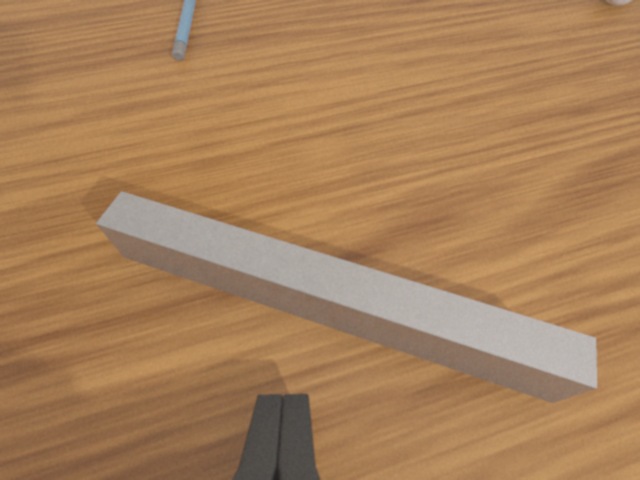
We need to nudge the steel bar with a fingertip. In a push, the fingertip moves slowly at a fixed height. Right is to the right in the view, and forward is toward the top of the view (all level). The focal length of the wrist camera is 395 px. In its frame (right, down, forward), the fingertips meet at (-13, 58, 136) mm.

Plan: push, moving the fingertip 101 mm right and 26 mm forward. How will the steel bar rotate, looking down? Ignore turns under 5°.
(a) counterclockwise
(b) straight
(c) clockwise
a

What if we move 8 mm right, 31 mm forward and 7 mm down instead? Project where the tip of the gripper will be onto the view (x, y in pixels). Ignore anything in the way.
(308, 329)
